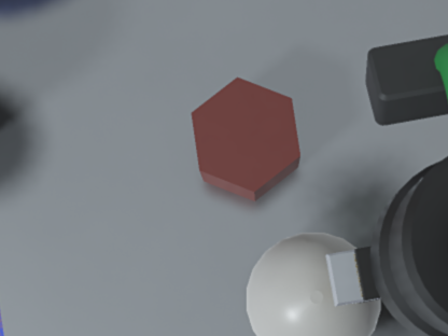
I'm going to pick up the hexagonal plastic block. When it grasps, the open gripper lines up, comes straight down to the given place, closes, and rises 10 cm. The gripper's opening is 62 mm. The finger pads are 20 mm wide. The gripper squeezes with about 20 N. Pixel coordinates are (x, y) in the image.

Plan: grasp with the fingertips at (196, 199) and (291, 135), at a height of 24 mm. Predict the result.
A finger hits the hexagonal plastic block on the way in.
